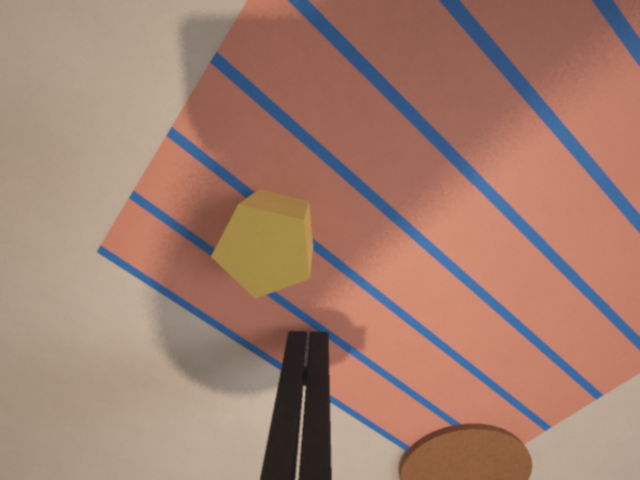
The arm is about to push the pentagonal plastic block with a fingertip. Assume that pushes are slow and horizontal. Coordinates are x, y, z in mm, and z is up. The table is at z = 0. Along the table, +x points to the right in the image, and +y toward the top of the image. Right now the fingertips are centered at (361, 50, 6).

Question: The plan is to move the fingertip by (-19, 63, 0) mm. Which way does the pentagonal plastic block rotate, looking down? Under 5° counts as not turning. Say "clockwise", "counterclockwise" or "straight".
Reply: clockwise

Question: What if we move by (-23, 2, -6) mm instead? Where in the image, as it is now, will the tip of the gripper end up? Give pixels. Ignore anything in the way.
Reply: (269, 329)

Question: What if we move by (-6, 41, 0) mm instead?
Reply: (296, 274)
